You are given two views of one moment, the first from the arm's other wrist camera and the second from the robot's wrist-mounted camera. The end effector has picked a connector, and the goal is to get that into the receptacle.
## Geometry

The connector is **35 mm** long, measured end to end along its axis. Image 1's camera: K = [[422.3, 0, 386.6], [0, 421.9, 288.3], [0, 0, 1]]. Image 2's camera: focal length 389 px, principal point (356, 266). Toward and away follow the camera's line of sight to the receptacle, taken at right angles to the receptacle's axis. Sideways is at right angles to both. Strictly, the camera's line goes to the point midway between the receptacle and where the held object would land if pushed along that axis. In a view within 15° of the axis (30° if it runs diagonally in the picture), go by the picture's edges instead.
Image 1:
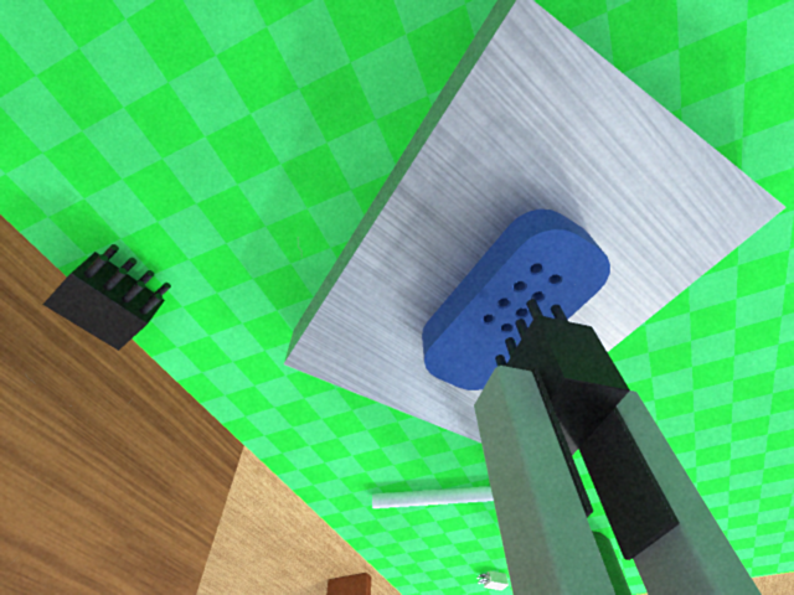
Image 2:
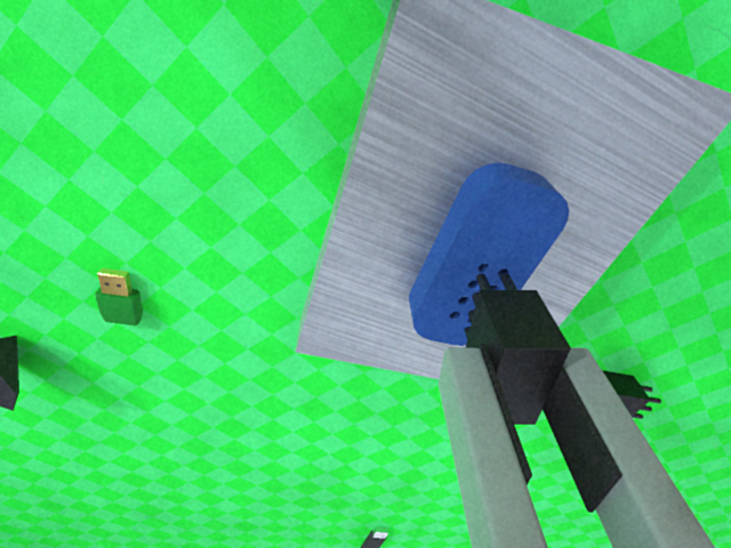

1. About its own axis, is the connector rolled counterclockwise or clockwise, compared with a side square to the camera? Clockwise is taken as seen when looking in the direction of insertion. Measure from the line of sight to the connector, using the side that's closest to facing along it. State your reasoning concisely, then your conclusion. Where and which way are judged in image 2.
Across its leading end, its midline runs from (470, 304) to (501, 304)
Square to the camera, that would run from (470, 309) to (501, 299)
So it's rolled about 27° clockwise
Answer: clockwise
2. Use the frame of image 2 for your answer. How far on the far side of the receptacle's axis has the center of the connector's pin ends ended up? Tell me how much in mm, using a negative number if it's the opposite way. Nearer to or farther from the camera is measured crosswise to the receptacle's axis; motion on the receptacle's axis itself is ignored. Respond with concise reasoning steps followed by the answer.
Image 2: leading end at (485, 304), receptacle at (478, 295)
Image 1: leading end at (526, 334), receptacle at (520, 300)
Let g be the gap along the axis, d the offset away from image 2's camera, and s the offset to the right in image 2
s ≈ 1.2 mm
In image 2 it looks 3.7 mm out along the axis: 0.69 g + 0.72 d = 3.7
In image 1 it looks 10.7 mm out along the axis: 0.64 g - 0.74 d - 0.2 s = 10.7
Solving: g = 10.9 mm, d = -5.3 mm
Answer: -5.3
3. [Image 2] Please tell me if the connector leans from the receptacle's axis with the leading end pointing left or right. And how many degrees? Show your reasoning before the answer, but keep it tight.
Leading end at (485, 304)
30 mm back along its center line: (514, 374)
If it were straight, that would be at (515, 375)
The difference has a component of 0.5 px left
At about 3.67 px/mm, that's 0.5 / 3.67 = 0.1 mm
Its tail end leans asin(0.1 / 30) = 0° that way
Answer: 0°
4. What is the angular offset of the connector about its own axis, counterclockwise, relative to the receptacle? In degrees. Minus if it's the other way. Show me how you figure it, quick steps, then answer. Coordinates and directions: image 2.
Across its leading end, its midline runs from (470, 304) to (501, 304)
Matched to the receptacle, that would run from (471, 301) to (499, 307)
So it's rolled about 16° counterclockwise
Answer: 16
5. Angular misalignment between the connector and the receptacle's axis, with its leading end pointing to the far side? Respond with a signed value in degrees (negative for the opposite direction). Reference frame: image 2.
1
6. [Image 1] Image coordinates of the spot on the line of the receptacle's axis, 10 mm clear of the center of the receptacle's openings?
(528, 319)
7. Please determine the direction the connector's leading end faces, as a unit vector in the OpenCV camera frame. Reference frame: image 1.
[0.00, -0.58, 0.81]
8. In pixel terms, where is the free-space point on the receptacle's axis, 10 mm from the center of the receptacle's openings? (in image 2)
(485, 313)
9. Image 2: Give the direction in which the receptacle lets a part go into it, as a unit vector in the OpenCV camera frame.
[-0.01, -0.59, 0.81]
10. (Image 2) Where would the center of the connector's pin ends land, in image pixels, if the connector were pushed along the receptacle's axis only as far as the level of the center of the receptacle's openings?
(477, 284)
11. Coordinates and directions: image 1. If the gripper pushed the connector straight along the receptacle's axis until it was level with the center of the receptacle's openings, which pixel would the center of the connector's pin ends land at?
(517, 312)
